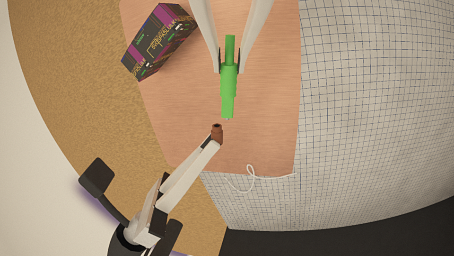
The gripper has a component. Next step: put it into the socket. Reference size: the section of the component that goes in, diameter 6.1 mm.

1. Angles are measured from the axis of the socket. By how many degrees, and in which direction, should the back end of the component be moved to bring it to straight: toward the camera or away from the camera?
6°, away from the camera

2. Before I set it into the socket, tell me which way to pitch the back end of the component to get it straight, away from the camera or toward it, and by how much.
Away from the camera by 6°

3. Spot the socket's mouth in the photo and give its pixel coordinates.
(216, 125)

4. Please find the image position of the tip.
(227, 118)

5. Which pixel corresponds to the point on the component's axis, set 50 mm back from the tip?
(228, 73)

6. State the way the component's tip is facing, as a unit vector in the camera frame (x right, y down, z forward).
[-0.03, 0.81, 0.59]

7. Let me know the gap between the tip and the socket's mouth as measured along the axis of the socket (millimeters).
10.4 mm

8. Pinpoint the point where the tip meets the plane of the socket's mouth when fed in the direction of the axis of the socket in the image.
(226, 127)
